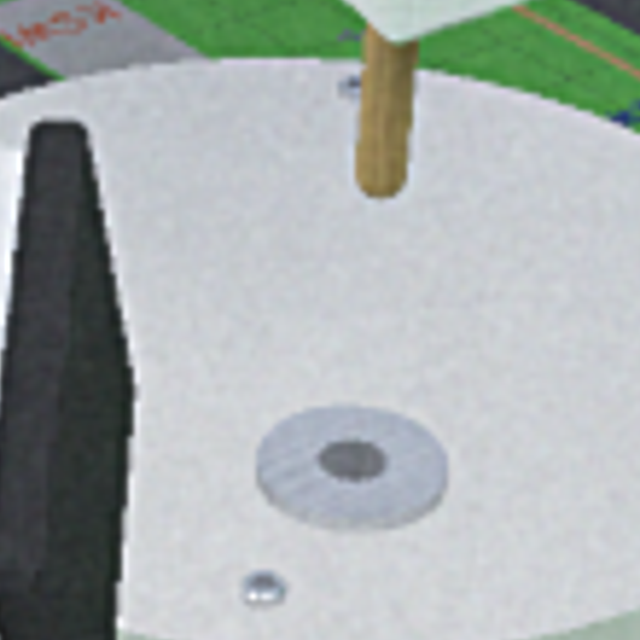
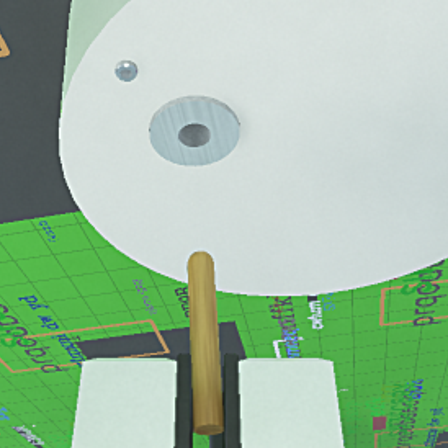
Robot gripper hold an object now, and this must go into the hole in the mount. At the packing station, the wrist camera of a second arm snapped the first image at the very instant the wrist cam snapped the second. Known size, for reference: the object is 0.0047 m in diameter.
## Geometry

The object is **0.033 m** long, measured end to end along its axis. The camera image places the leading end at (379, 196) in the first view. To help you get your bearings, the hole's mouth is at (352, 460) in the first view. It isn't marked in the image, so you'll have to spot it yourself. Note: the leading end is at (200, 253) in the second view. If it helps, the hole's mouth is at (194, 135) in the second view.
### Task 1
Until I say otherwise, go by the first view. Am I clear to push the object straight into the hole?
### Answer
Yes. It's lined up and straight, so guide it straight in.
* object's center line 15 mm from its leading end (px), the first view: (391, 44)
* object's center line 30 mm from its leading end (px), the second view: (208, 412)
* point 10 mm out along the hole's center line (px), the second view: (196, 174)
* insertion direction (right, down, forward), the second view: [-0.04, -0.85, 0.52]
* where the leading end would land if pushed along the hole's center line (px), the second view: (194, 137)
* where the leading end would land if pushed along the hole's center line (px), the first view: (358, 458)
